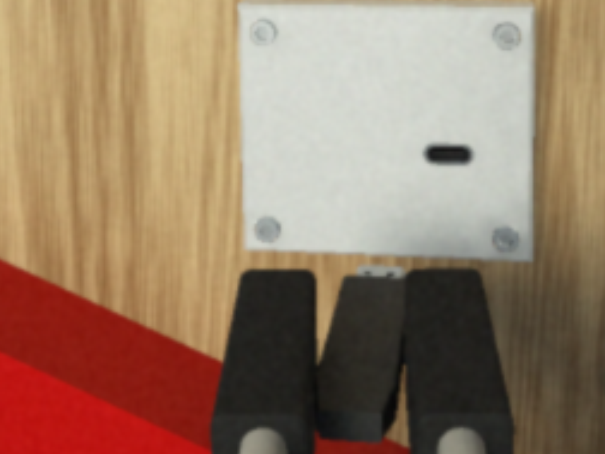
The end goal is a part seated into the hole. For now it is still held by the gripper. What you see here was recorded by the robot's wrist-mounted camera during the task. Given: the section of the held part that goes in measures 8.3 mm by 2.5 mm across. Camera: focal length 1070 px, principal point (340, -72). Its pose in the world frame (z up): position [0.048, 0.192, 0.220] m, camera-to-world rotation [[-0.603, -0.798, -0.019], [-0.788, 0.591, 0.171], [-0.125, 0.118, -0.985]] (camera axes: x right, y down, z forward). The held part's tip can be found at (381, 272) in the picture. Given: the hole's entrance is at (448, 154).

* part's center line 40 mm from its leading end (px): (354, 406)
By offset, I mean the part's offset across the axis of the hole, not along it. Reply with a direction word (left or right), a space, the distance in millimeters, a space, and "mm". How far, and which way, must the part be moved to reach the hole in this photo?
right 9.1 mm
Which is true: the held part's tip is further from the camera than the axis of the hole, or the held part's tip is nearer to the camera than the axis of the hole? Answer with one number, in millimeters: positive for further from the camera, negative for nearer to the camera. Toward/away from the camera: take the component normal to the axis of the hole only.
7.8
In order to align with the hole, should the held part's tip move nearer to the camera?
yes
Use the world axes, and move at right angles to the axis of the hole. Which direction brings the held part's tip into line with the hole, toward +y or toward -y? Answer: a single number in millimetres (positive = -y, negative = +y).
12.0
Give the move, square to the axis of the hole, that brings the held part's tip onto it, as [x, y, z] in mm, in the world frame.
[-0.9, -12.0, 0.0]
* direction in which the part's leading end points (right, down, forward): [0.12, -0.12, 0.99]
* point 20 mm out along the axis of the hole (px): (445, 189)
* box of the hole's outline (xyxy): [426, 146, 470, 162]
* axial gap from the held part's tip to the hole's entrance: 42.2 mm
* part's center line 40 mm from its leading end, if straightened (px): (354, 406)
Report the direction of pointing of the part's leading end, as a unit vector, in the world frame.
[0.00, 0.00, -1.00]
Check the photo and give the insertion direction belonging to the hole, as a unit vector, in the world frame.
[0.00, 0.00, -1.00]
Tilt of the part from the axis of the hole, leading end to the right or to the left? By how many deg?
0°
